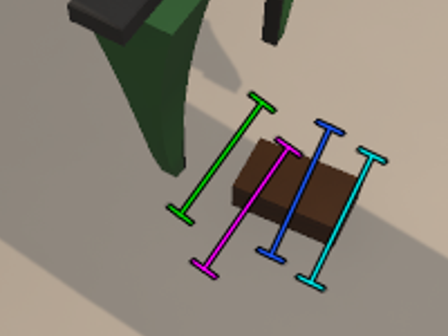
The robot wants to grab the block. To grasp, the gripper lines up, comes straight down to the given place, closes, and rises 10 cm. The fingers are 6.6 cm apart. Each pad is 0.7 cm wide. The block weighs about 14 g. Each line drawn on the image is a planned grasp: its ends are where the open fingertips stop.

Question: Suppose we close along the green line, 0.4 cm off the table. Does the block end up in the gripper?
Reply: No.
